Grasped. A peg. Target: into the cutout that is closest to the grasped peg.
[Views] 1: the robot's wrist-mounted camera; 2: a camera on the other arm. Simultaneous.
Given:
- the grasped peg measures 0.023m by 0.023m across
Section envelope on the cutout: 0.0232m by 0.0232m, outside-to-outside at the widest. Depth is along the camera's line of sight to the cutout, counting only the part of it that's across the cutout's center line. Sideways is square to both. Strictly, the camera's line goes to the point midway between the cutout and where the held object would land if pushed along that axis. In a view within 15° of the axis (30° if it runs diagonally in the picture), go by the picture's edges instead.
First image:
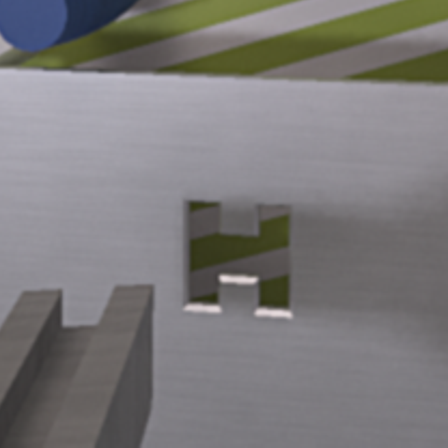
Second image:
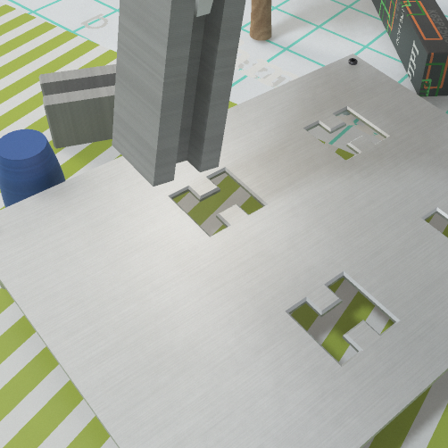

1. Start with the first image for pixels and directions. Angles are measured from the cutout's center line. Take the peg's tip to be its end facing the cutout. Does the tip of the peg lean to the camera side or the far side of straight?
It leans to the far side, by 6.1°.

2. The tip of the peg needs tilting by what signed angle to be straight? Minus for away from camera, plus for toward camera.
+6.1°

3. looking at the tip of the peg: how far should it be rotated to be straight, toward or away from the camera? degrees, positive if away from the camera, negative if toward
-6.1°

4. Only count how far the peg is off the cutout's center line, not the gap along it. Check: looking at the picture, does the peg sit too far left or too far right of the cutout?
Too far left

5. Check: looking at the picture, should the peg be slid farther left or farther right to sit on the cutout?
Farther right

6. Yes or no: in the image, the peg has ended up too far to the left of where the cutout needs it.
Yes

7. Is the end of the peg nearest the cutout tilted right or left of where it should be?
left
